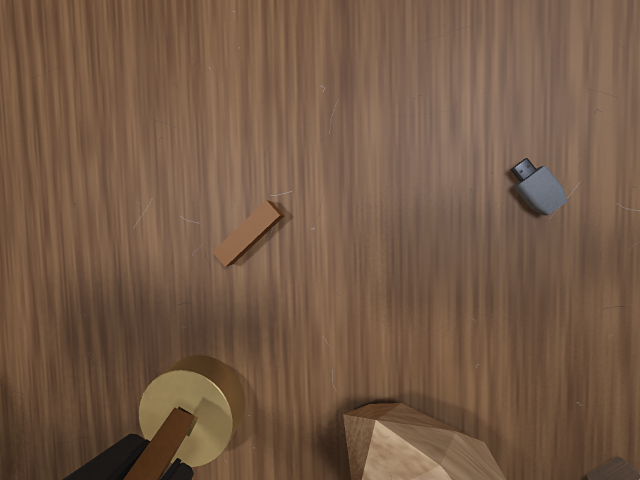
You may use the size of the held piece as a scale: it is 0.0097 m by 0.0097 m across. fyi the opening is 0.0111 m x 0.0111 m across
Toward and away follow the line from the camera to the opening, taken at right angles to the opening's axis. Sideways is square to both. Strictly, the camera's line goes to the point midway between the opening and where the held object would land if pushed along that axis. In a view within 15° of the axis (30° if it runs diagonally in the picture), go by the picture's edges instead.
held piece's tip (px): (181, 420)
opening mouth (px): (184, 421)
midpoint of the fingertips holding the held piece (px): (160, 457)
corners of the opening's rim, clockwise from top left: (178, 406), (198, 417), (189, 436), (169, 425)
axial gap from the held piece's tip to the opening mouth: 12.4 mm
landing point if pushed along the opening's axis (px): (196, 403)
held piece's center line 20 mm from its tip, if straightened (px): (149, 455)
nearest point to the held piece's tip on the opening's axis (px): (167, 439)
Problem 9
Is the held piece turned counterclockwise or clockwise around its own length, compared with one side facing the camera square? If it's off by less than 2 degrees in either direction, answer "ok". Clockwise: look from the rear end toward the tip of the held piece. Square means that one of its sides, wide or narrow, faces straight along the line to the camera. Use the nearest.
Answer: counterclockwise
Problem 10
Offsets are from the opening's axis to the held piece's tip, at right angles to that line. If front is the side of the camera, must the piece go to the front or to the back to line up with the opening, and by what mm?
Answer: To the back, 11.5 mm.
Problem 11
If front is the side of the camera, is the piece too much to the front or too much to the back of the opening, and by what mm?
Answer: Too much to the front, 11.5 mm.
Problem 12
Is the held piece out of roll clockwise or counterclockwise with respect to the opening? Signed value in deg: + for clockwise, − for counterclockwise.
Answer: 0
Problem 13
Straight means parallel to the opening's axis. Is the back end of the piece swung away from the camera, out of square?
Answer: Yes
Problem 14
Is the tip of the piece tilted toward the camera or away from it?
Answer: toward
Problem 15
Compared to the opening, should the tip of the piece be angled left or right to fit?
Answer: Right.
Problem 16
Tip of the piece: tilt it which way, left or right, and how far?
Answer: 9° to the right
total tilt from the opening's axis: 11 degrees
